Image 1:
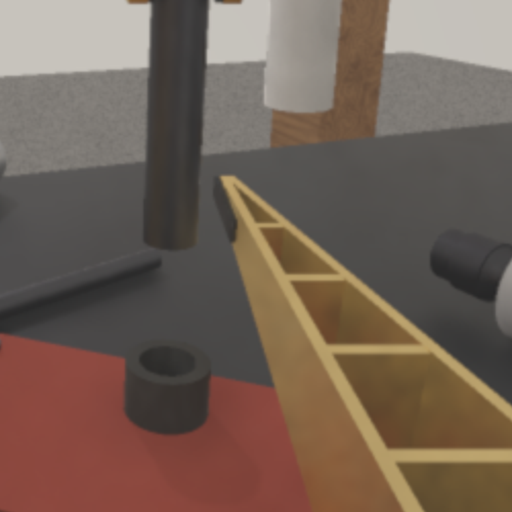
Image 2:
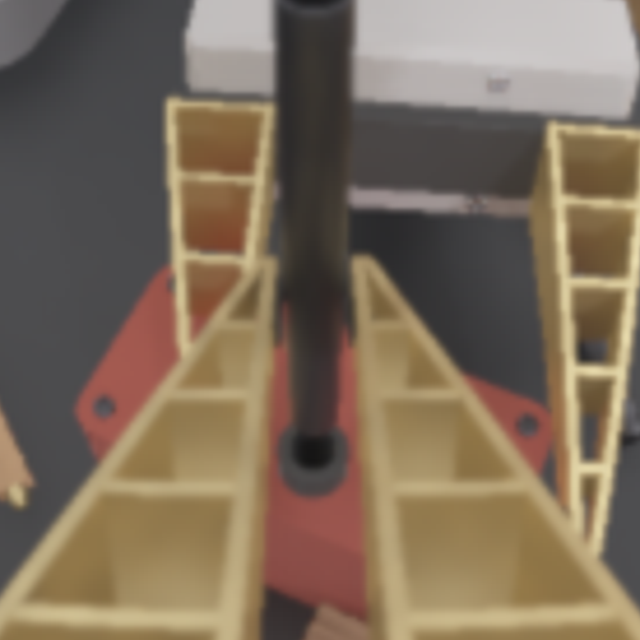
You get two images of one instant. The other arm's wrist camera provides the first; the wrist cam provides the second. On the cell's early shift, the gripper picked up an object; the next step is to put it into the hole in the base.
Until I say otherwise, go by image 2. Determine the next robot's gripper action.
Move the object 2 mm away from the camera. Then push it straight in.
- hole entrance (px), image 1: (167, 360)
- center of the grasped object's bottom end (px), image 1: (169, 240)
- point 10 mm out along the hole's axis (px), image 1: (170, 301)
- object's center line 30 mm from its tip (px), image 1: (178, 40)
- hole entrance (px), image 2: (313, 448)
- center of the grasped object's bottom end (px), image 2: (314, 413)
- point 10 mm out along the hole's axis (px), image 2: (313, 426)
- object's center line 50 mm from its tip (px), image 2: (314, 248)
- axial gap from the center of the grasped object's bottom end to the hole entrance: 19 mm
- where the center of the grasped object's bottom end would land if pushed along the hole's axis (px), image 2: (314, 456)
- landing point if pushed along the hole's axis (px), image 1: (164, 355)
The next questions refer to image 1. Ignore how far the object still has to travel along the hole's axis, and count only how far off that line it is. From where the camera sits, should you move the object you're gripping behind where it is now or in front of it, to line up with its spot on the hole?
In front
